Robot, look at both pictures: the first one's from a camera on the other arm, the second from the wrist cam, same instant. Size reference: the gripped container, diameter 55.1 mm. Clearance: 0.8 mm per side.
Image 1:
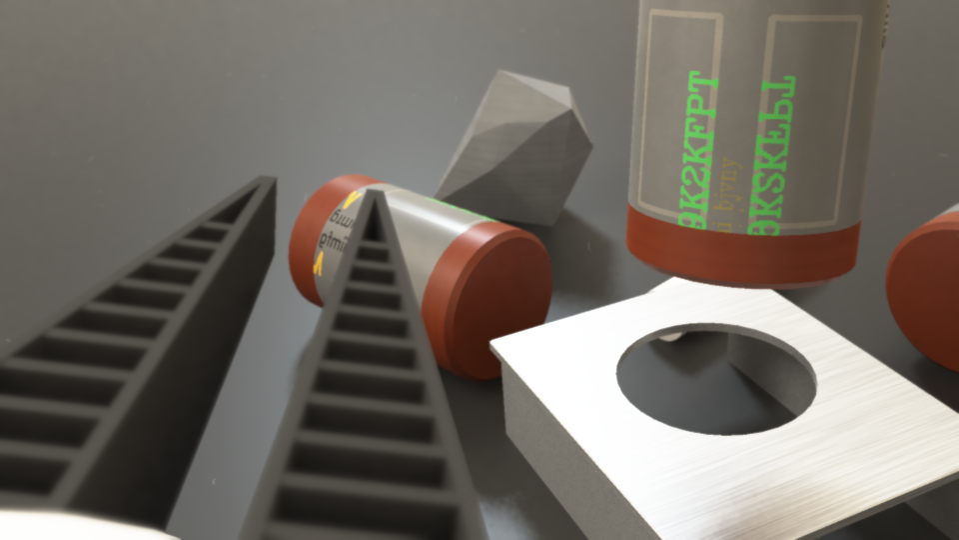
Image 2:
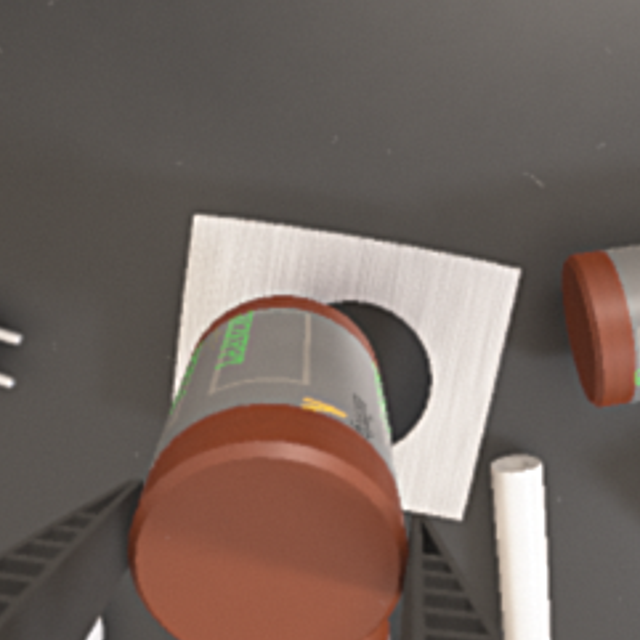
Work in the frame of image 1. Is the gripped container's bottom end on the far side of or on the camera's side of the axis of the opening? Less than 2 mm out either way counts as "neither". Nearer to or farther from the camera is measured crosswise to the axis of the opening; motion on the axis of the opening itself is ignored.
camera's side
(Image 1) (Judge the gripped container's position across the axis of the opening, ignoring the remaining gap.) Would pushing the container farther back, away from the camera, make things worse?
No
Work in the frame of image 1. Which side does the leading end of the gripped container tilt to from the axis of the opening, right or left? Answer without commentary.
left
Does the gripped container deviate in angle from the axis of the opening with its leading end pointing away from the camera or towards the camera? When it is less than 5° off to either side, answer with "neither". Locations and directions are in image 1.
towards
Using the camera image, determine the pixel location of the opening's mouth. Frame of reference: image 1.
(714,374)
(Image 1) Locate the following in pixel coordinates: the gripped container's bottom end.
(737,256)
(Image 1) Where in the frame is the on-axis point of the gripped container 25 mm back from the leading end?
(746,157)
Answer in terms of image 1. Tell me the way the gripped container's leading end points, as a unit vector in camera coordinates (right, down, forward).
[-0.01, 0.95, 0.30]
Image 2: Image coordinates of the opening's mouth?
(350,380)
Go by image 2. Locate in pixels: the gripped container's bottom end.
(282,384)
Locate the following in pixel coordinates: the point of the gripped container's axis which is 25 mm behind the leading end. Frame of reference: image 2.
(279,423)
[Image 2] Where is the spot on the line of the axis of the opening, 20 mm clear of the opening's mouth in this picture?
(345,395)
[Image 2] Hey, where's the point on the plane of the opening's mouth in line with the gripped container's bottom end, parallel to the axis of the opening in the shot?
(305,349)
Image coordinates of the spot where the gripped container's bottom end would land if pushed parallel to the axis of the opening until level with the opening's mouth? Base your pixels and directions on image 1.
(727,414)
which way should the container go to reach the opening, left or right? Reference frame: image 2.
right
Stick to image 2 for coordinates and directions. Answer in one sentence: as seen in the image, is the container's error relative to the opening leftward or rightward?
Its error is leftward.
